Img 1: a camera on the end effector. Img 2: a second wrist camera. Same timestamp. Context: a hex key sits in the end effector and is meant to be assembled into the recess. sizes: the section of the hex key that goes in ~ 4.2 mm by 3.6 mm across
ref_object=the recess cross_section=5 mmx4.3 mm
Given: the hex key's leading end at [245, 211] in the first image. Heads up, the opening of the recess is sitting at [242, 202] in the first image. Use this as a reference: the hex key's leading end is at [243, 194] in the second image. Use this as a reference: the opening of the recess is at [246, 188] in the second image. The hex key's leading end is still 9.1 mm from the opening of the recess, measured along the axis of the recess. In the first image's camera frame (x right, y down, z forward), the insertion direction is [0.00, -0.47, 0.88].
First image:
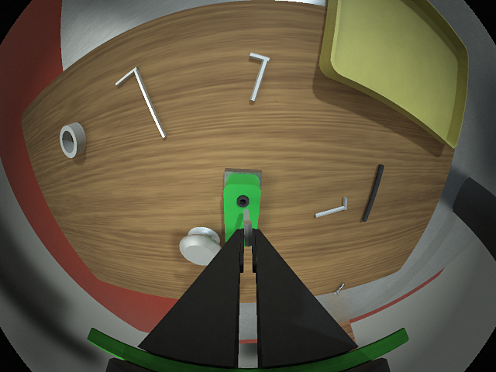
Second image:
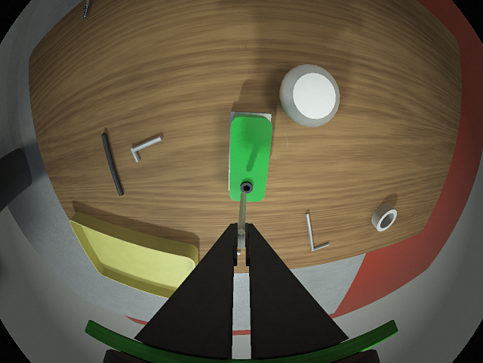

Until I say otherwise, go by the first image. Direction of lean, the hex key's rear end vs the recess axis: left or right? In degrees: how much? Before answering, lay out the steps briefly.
Tip at [245, 211]
30 mm back along its center line: [248, 239]
If it were straight, that would be at [245, 245]
The difference has a component of 2.4 px right
At about 2.0 px/mm, that's 2.4 / 2.0 = 1.2 mm
Its rear end leans asin(1.2 / 30) = 2° that way, so its tip points left
Answer: right, 2°
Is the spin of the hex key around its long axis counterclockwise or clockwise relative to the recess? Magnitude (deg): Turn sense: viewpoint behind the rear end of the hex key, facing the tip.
Hard to tell from this view: probably between 10° clockwise and 34° counterclockwise. I'd look again from closer, or from another side.
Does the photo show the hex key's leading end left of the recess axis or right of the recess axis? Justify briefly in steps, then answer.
Tip at [245, 211], recess at [242, 202]
Gap along the axis ≈ 9.1 mm
Pushed straight in, it lands at [246, 203]
Its miss has a component of 3.1 px right
Scale that way ≈ 1.46 px/mm
Offset = 3.1 / 1.46 = 2.1 mm
Answer: right
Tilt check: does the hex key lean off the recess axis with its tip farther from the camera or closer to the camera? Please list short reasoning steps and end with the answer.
If it were straight, the hex key would be seen about 36° from end-on
It's seen about 28° from end-on
Its rear end leans 36 - 28 = 8° closer to the camera, so its tip points farther from the camera
Answer: farther
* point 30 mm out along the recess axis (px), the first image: [241, 232]
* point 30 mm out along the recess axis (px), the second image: [247, 216]
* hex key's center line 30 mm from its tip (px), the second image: [241, 232]
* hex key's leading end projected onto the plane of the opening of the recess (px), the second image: [243, 187]
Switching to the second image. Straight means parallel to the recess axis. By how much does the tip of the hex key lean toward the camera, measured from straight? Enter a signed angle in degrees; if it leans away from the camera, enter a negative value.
8°
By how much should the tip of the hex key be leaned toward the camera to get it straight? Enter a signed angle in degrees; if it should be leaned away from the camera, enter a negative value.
-8°
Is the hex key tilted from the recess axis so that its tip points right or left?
right
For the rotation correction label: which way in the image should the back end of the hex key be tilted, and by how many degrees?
Right, 3°
